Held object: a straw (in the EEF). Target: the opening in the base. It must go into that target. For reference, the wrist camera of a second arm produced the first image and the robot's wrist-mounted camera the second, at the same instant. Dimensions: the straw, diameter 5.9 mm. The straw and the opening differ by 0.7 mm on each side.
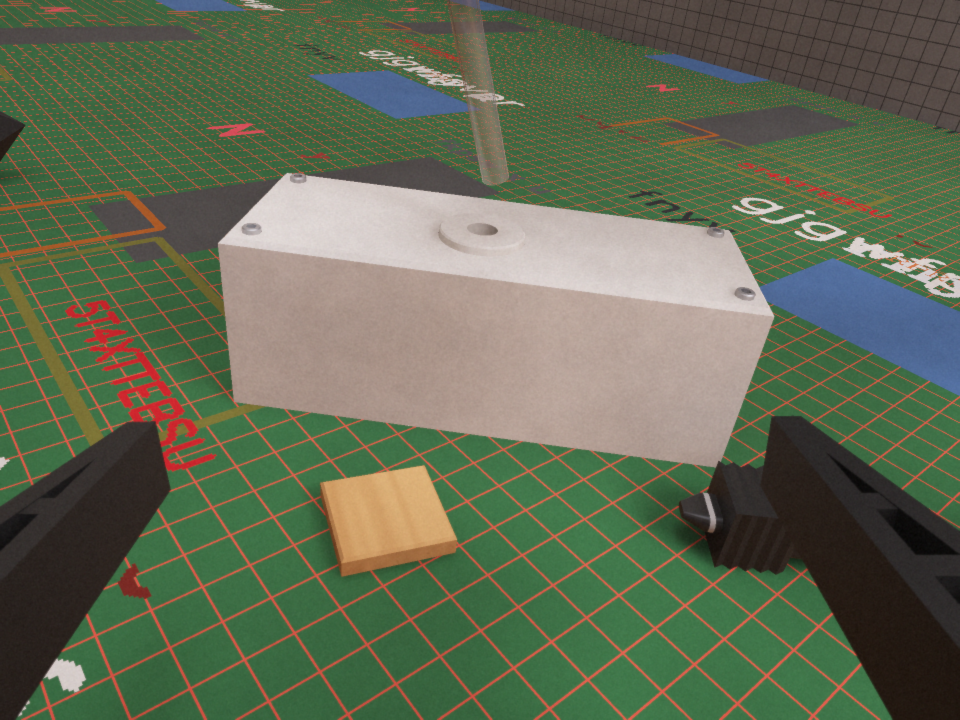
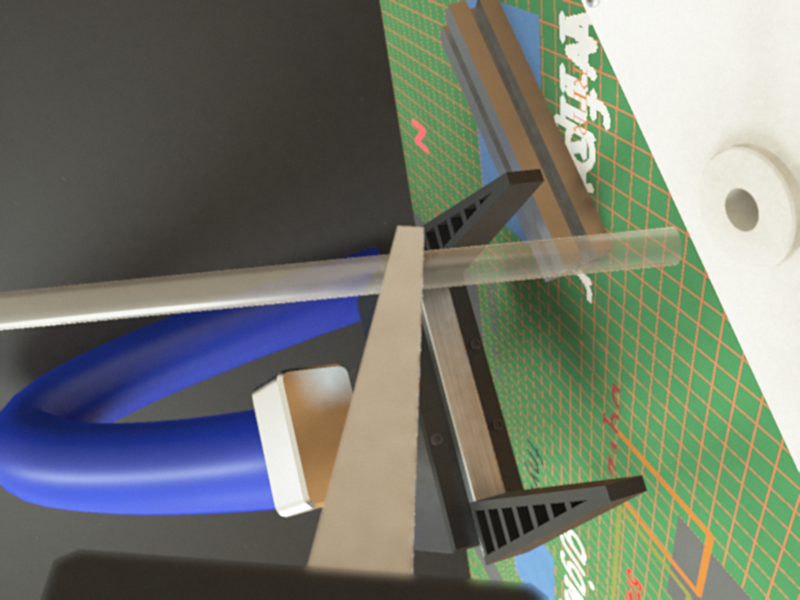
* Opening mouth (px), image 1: (482, 229)
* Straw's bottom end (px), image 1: (495, 178)
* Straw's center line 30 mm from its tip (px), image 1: (469, 39)
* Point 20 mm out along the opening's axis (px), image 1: (492, 143)
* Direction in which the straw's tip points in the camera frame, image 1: [0.18, 0.73, 0.66]
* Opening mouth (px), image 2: (741, 210)
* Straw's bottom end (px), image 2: (673, 245)
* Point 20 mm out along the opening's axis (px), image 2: (632, 247)
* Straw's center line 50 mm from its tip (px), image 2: (355, 276)
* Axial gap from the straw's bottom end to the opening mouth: 13 mm
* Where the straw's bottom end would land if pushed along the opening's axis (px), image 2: (741, 222)
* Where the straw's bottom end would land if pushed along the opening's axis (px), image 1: (489, 232)
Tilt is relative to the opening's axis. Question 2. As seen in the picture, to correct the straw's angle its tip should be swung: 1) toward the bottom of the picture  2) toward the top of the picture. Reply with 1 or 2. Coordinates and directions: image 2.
2
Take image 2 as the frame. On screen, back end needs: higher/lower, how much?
Lower, 14°
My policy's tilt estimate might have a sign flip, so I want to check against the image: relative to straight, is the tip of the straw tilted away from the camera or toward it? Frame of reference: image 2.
The tip is tilted toward the camera.
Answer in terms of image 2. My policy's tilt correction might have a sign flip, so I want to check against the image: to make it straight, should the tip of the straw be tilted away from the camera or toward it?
The tip should be tilted away from the camera.
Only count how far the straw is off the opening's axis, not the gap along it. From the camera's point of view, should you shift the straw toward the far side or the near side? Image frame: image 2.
The near side
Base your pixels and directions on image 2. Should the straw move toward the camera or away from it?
toward
